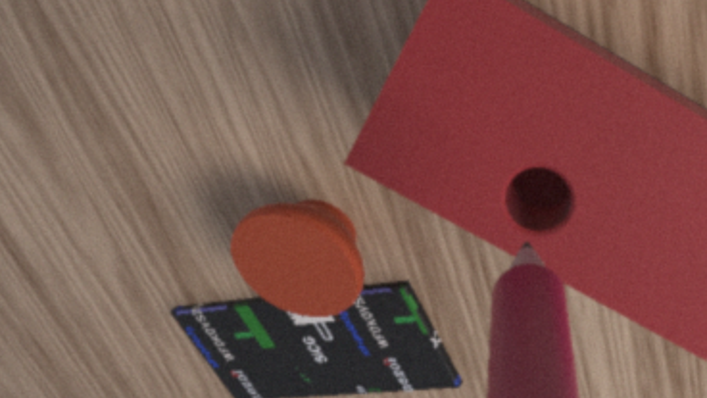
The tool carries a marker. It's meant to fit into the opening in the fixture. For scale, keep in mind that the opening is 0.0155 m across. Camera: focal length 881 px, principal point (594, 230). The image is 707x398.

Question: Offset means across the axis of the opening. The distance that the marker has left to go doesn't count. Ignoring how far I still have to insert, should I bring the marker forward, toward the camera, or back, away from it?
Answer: I should bring it forward.

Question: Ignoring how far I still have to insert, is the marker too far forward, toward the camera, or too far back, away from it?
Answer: It's too far back.

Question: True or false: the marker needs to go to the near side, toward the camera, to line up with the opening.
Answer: True

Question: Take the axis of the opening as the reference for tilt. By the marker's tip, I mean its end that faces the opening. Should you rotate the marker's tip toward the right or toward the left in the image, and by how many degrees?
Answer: Toward the right, 5°

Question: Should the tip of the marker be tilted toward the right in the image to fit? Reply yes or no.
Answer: yes

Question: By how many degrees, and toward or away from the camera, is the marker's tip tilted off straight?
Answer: 3 degrees, toward the camera.

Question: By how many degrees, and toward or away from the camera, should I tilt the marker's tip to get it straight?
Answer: 3 degrees, away from the camera.

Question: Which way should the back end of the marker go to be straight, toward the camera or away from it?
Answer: Toward the camera, by 3°.
